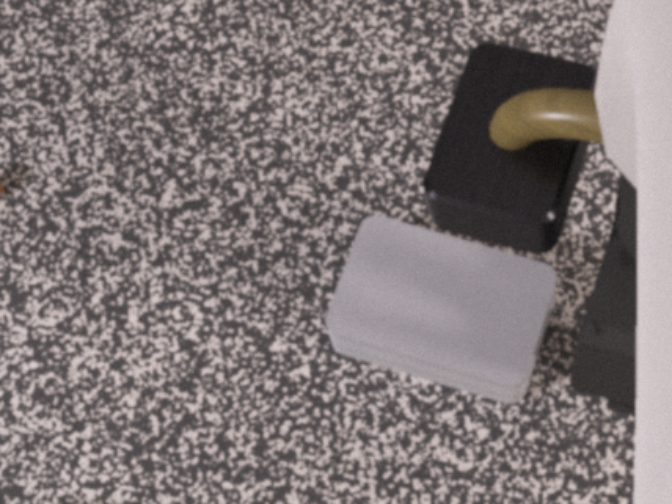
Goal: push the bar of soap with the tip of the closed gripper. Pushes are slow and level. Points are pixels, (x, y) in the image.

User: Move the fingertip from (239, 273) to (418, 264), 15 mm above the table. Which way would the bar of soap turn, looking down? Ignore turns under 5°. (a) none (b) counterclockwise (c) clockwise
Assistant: c
